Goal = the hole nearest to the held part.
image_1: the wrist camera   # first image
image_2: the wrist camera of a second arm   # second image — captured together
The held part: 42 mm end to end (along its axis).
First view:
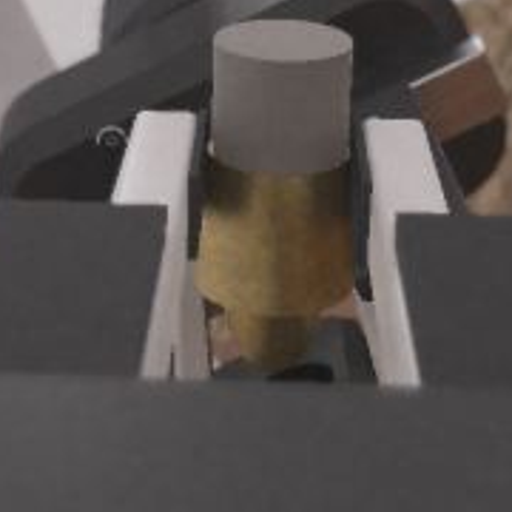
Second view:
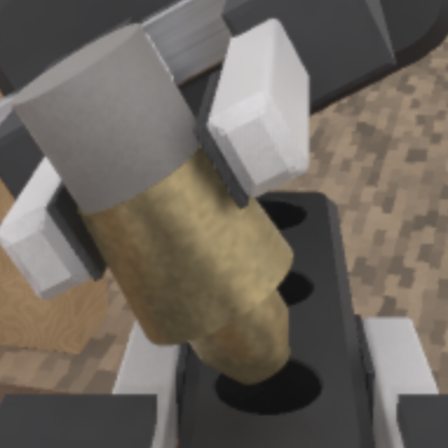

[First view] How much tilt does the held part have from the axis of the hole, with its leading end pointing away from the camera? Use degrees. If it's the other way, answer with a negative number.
9

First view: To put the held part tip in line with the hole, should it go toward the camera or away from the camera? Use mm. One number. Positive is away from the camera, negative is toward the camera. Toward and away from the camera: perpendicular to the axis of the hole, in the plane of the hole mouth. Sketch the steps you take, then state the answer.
The first view: leading end at [271, 356], hole at [284, 396]
The second view: leading end at [263, 365], hole at [267, 383]
Let g be the gap along the axis, d the offset away from the first view's camera, and s the offset to the right in the first view
s ≈ 1.1 mm
In the first view it looks 5.1 mm out along the axis: 0.88 g + 0.48 d = 5.1
In the second view it looks 2.2 mm out along the axis: 0.84 g - 0.53 d - 0.13 s = 2.2
Solving: g = 4.4 mm, d = 2.6 mm
=> -2.6

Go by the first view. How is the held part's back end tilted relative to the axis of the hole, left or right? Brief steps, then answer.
Leading end at [271, 356]
30 mm back along its center line: [279, 137]
If it were straight, that would be at [159, 160]
The difference has a component of 114.5 px right
At about 8.34 px/mm, that's 114.5 / 8.34 = 13.7 mm
Its back end leans asin(13.7 / 30) = 27° that way, so its leading end points left
=> Right

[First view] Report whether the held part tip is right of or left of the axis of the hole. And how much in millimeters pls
1.1 mm right

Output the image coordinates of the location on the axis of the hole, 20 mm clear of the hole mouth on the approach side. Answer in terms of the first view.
[210, 268]

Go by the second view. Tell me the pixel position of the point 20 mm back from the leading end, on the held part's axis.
[181, 233]

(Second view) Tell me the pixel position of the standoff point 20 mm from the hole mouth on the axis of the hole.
[268, 241]

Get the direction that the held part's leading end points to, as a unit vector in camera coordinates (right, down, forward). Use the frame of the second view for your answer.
[0.48, 0.78, 0.41]

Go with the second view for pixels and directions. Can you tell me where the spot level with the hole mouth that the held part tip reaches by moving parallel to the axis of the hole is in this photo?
[263, 395]

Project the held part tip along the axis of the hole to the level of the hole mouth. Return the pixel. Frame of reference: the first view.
[287, 383]

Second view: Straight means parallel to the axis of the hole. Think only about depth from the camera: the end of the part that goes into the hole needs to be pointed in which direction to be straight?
Away from the camera

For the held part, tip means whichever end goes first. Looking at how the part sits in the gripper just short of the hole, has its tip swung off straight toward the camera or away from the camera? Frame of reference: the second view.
Its tip has swung 2° toward the camera.
